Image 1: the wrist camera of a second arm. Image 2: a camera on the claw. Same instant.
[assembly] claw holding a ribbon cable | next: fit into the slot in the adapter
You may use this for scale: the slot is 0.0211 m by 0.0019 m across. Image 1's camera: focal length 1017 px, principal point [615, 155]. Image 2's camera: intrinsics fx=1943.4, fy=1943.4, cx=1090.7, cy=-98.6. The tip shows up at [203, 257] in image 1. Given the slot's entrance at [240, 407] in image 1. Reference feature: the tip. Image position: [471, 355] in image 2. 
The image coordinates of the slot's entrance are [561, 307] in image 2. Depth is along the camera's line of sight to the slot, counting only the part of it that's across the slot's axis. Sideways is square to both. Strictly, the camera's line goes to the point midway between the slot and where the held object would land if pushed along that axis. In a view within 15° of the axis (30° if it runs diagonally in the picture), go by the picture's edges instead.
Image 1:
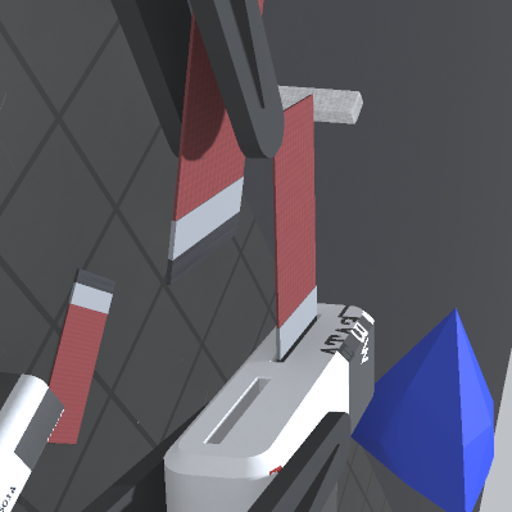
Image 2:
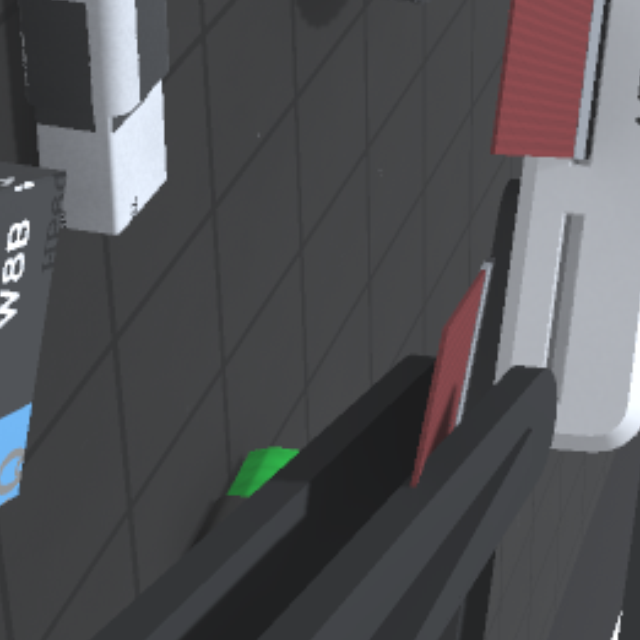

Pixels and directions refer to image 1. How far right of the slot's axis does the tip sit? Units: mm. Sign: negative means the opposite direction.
-4.4

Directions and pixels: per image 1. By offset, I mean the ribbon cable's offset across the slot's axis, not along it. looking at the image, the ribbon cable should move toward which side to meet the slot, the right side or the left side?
the right side

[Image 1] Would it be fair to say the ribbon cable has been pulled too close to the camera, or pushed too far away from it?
pulled

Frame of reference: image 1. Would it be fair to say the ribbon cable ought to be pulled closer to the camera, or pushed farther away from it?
pushed

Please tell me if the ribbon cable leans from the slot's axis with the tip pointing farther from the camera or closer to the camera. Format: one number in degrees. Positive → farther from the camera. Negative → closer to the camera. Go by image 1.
7

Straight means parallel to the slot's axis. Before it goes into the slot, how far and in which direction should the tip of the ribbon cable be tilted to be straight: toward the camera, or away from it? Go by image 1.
7° toward the camera

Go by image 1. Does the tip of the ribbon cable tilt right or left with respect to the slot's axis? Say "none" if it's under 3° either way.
left

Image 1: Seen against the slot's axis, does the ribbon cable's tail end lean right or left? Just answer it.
right

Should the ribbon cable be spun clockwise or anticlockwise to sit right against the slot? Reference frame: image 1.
anticlockwise

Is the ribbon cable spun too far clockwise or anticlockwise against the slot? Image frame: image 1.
clockwise

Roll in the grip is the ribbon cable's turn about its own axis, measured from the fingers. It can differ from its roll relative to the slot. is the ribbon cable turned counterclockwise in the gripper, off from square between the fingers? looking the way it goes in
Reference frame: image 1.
no

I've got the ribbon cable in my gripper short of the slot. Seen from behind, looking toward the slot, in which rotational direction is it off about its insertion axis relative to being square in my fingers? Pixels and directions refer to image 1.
Clockwise
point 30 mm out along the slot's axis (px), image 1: [233, 230]
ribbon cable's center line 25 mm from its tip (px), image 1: [220, 101]
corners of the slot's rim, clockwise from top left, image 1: [259, 376], [270, 377], [218, 443], [205, 442]
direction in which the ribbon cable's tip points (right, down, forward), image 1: [-0.22, 0.92, 0.32]
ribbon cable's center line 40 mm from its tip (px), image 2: [430, 436]
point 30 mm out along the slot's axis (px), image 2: [501, 327]
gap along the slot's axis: 26.7 mm
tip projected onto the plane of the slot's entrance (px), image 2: [528, 334]
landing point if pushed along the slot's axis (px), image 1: [210, 416]
